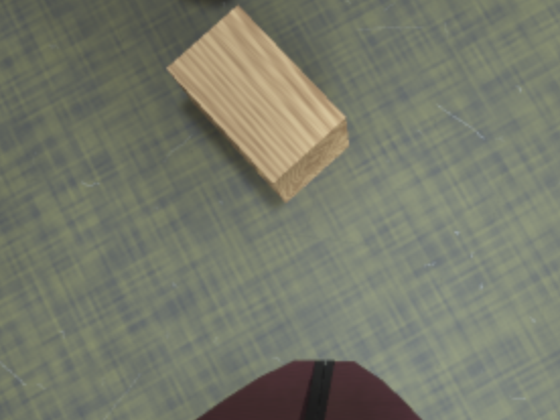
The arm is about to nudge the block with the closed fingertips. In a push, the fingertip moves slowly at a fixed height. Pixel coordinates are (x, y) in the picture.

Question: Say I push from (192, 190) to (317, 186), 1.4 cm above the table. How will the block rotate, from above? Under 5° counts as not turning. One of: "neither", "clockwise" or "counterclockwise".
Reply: counterclockwise
